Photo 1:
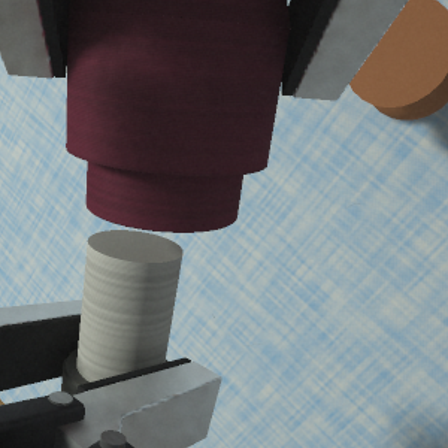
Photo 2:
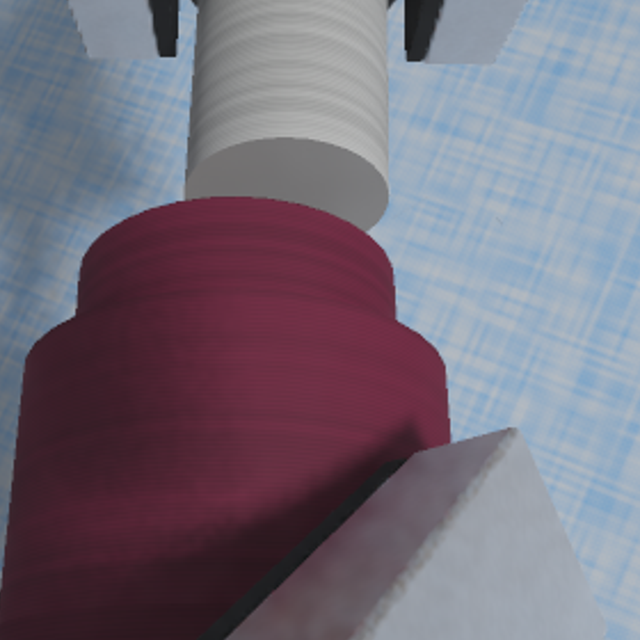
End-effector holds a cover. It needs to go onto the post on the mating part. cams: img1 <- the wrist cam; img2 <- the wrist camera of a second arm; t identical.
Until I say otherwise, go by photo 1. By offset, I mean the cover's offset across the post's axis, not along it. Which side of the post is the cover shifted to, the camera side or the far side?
The camera side, 2.2 mm.
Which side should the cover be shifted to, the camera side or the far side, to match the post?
The far side, 2.2 mm.
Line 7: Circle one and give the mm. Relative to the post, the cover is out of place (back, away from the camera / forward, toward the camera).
Forward, toward the camera, 2.2 mm
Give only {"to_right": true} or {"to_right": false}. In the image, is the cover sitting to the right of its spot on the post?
{"to_right": true}
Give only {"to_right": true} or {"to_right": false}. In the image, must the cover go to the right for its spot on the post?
{"to_right": false}
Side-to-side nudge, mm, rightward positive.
-5.0 mm
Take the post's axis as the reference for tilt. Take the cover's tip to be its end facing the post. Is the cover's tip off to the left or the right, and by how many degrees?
The right, 3°
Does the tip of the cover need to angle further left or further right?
Further left
